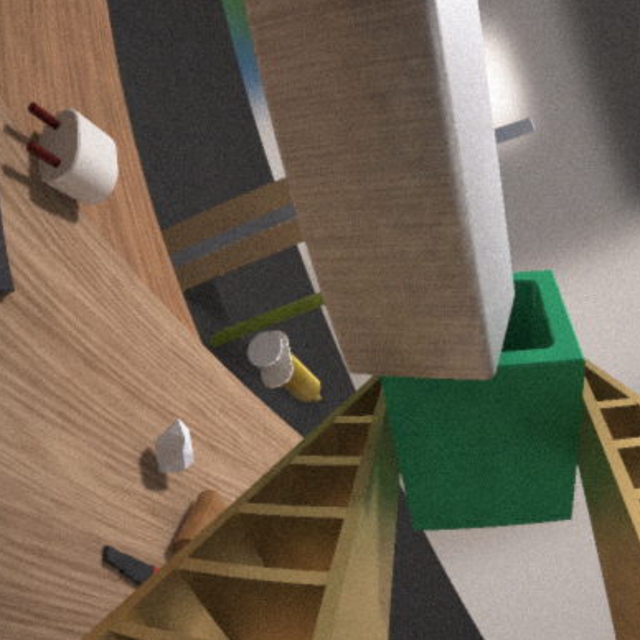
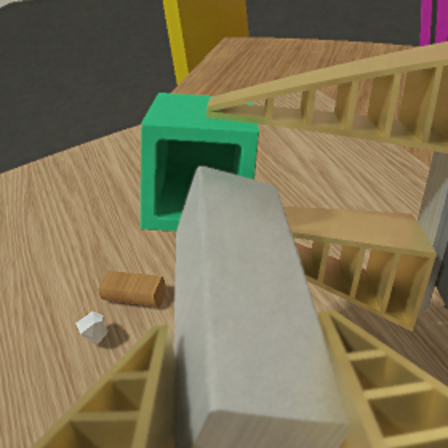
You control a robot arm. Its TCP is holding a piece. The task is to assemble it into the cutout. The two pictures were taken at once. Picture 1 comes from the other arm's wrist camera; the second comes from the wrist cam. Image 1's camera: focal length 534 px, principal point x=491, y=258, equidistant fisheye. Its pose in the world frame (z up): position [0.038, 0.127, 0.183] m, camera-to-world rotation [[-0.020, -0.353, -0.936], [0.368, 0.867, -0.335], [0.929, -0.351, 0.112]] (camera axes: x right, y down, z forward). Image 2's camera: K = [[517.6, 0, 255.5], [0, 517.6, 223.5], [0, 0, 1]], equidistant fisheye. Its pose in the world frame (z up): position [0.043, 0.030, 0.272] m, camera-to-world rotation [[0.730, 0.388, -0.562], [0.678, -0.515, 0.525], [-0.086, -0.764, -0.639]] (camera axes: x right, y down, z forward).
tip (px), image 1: x=435, y=329
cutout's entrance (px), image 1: x=478, y=314
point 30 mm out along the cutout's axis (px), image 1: x=469, y=154
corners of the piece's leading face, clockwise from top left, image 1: x=392, y=290, x=515, y=289, x=493, y=380, x=345, y=373
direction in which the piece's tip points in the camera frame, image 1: [0.12, 0.87, 0.48]
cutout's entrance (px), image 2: x=197, y=182
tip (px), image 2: x=226, y=211
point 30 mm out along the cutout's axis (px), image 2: x=191, y=229
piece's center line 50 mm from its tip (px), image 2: x=241, y=331
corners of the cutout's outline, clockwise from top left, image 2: x=156, y=139, x=242, y=144, x=235, y=222, x=154, y=217
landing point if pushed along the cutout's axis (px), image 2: x=225, y=207
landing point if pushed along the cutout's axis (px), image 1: x=437, y=343

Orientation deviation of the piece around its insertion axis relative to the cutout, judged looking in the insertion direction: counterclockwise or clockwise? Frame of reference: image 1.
clockwise

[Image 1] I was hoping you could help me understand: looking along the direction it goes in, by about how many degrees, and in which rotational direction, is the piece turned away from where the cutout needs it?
13.8° clockwise

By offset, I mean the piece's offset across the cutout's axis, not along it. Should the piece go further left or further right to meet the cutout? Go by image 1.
right

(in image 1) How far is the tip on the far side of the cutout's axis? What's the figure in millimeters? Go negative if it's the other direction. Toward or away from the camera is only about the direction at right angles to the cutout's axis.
-8.6

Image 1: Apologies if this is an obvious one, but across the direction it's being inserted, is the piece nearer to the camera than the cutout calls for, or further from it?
nearer

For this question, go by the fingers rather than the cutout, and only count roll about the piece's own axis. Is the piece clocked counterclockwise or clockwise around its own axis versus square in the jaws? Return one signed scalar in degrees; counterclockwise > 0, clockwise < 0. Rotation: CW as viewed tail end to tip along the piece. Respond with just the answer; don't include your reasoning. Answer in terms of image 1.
-22.6

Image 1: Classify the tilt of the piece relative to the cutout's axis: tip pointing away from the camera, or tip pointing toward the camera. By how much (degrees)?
away, 3.3°

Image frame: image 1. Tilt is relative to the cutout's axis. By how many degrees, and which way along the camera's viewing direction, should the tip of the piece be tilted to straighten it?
3.3° toward the camera
